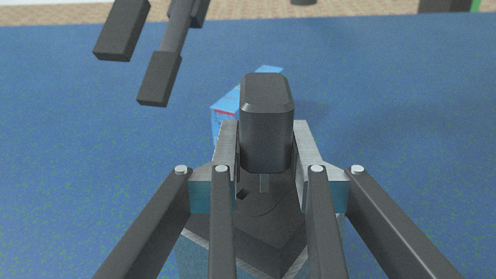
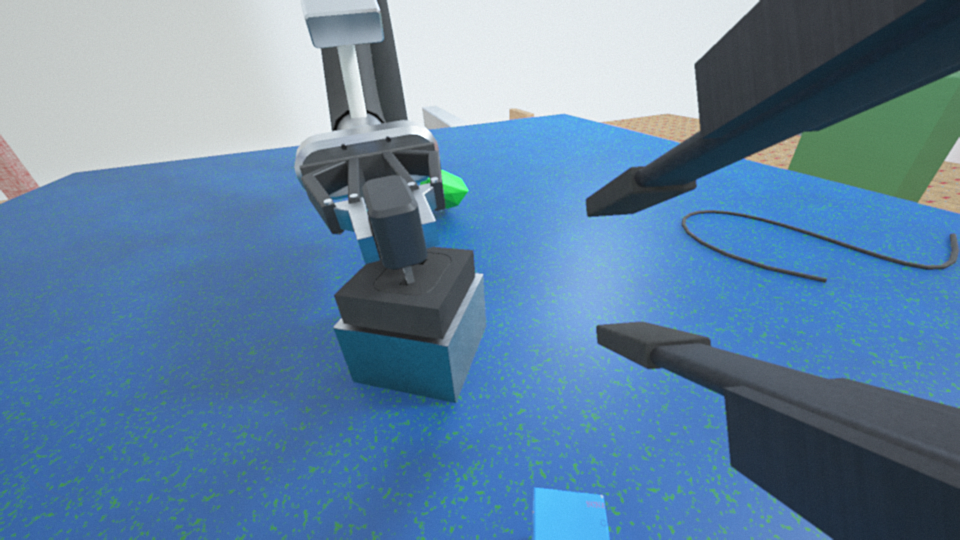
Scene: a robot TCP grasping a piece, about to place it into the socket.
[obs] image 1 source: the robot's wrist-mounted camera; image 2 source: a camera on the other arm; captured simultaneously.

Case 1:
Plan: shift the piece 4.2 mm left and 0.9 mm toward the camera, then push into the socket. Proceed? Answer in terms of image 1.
No. Swing the piece's tail end 2° left and 4° toward the camera, pivoting on its tip. Roll it 36° clockwise, as seen from its tail end. Then make that move, and slide it straight in.

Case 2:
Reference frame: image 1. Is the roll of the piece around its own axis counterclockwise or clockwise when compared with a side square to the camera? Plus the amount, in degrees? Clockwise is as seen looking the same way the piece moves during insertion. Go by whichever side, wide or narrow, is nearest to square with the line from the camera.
Counterclockwise, 3°

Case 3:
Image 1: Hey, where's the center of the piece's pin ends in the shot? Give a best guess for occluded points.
(263, 176)

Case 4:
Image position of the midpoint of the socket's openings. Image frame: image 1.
(255, 182)

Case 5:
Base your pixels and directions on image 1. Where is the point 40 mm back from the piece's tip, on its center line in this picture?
(265, 104)

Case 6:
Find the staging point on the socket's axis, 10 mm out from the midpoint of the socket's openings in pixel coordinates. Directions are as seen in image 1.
(254, 166)

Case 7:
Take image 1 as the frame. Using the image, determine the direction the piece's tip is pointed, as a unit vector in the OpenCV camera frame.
[0.00, 0.88, 0.48]

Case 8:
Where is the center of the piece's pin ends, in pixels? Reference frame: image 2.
(406, 269)

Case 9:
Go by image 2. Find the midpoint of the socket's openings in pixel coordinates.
(414, 271)

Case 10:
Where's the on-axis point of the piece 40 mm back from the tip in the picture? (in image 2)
(391, 206)

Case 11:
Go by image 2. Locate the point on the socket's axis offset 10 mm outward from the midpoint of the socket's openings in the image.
(411, 256)

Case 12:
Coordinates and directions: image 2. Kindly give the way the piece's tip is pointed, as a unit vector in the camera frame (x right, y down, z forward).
[0.07, 0.80, 0.60]

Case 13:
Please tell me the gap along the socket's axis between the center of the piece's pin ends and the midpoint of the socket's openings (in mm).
2.7 mm

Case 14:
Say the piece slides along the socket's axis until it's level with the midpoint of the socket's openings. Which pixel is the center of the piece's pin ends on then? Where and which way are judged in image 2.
(407, 273)

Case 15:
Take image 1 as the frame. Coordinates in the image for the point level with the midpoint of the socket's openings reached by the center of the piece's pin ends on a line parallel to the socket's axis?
(263, 180)

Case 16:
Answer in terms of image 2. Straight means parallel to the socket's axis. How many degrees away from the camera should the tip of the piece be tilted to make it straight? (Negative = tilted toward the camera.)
-4°

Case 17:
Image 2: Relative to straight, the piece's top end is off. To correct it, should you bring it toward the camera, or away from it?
away
